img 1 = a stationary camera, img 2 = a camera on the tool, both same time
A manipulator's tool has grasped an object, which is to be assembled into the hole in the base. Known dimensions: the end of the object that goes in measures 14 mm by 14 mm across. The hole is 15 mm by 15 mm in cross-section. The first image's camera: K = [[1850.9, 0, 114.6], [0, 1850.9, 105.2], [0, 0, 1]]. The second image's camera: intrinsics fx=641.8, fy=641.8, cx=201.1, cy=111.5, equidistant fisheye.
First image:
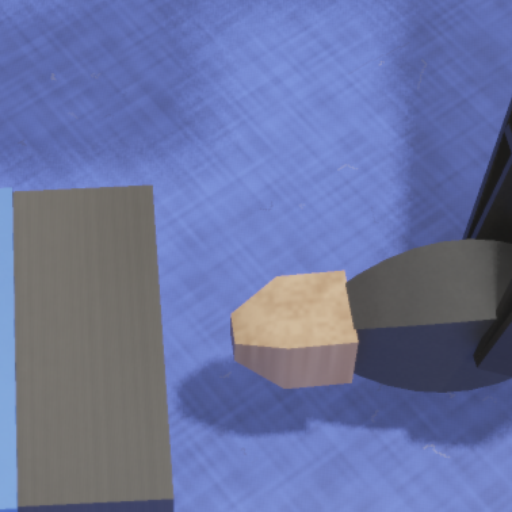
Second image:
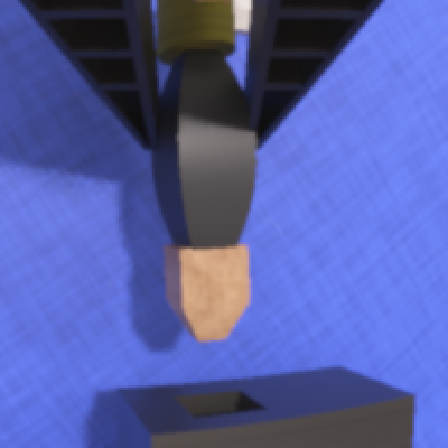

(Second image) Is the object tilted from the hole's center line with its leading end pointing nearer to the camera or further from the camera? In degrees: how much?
1° further
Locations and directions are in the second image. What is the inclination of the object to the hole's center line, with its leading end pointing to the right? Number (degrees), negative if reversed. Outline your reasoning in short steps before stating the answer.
Leading end at [208, 338]
50 mm back along its center line: [198, 101]
If it were straight, that would be at [207, 102]
The difference has a component of 9.1 px to the left
At about 4.72 px/mm, that's 9.1 / 4.72 = 1.9 mm
Its back end leans asin(1.9 / 50) = 2° that way, so its leading end points to the right
=> 2
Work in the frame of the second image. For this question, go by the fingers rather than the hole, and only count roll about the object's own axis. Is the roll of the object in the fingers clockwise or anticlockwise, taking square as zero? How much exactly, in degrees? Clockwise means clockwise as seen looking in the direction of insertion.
17° anticlockwise
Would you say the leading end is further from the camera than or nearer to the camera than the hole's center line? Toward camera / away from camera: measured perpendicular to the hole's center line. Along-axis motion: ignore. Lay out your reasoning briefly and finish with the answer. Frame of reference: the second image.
The second image: leading end at [208, 338], hole at [218, 403]
The first image: leading end at [232, 337], hole at [158, 320]
Let g be the gap along the axis, d the offset away from the second image's camera, and s the offset to the right in the second image
s ≈ -2.1 mm
In the second image it looks 13.9 mm out along the axis: 0.95 g + 0.3 d = 13.9
In the first image it looks 3.4 mm across the axis (down is positive): 0.74 d + 0.67 s = 3.4
Solving: g = 12.6 mm, d = 6.5 mm
=> Further
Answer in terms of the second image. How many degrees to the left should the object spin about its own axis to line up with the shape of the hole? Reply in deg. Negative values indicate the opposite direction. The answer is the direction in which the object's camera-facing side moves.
-2
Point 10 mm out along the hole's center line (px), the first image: [218, 318]
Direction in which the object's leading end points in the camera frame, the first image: [-1.00, 0.09, -0.03]
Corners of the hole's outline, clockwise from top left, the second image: [172, 396], [239, 390], [267, 409], [194, 417]
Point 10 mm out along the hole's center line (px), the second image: [218, 356]
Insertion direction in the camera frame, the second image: [0.00, 0.99, -0.15]
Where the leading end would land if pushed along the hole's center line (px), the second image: [208, 394]
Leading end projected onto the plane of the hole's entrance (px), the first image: [158, 340]
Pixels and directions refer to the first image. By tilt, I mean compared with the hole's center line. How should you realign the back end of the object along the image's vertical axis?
Tilt it down
